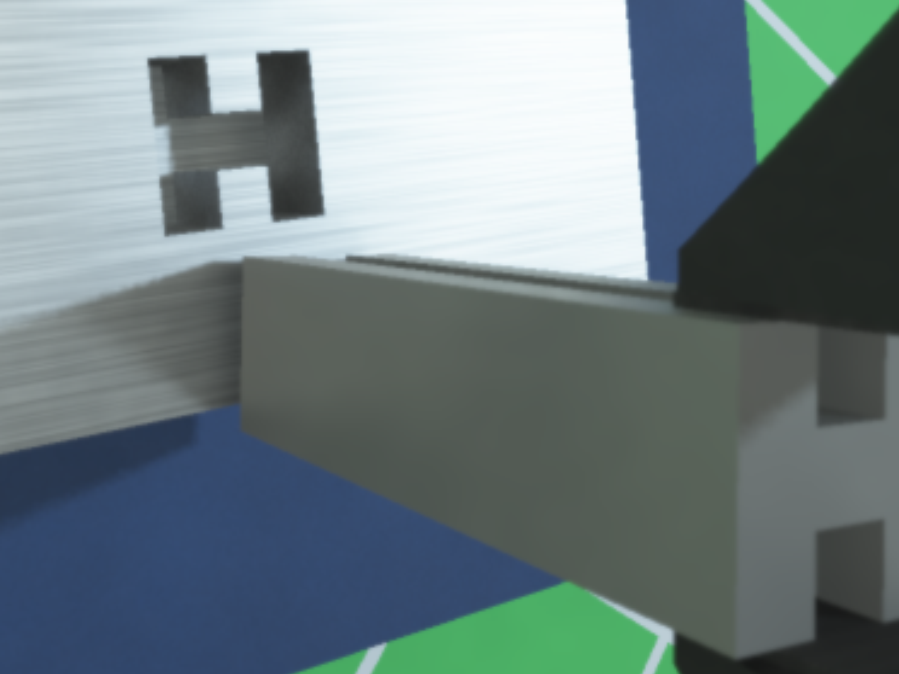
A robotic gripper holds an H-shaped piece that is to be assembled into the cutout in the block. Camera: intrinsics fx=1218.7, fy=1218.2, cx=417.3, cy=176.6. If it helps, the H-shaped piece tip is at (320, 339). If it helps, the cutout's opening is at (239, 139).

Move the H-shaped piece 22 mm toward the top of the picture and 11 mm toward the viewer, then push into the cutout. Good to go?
Not yet. Twist the H-shaped piece 7° anticlockwise, as seen from its rear end. Then make that move, and push it straight in.
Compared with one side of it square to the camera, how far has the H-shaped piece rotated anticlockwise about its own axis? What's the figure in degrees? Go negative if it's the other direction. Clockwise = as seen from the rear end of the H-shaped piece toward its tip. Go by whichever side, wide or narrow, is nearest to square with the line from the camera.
15
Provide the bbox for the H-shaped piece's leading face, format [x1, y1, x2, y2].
[240, 254, 394, 430]
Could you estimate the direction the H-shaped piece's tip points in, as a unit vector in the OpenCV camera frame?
[-0.51, 0.00, 0.86]
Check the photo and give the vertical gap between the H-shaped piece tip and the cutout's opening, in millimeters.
3
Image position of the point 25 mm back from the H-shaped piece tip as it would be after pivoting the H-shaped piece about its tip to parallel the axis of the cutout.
(433, 367)
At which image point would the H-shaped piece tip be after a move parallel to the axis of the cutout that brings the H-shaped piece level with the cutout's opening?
(309, 336)
